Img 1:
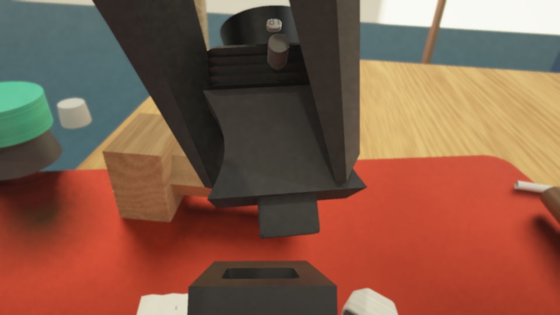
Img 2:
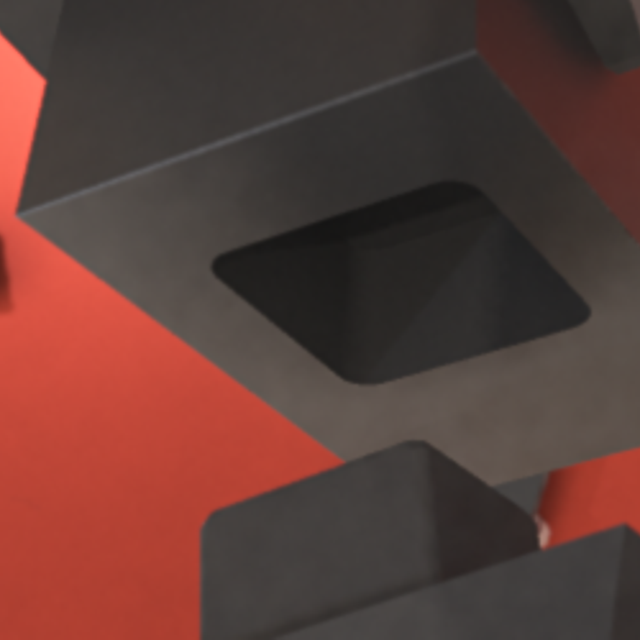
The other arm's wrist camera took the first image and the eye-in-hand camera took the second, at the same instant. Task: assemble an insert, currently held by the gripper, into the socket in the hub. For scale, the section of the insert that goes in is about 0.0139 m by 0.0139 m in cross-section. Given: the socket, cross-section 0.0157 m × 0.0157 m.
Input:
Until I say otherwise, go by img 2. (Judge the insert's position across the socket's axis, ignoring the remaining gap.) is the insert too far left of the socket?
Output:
yes
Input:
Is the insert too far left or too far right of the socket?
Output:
left
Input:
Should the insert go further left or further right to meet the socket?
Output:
right
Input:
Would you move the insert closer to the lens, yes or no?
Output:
Yes
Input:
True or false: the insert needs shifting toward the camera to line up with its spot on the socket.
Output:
True
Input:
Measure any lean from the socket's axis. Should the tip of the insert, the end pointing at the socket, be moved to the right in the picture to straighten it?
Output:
Yes
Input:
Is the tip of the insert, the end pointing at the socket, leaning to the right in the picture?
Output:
No
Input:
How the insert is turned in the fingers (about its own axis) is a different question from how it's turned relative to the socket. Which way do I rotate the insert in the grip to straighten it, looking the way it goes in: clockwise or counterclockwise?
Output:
clockwise
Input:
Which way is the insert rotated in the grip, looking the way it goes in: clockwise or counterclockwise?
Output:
counterclockwise
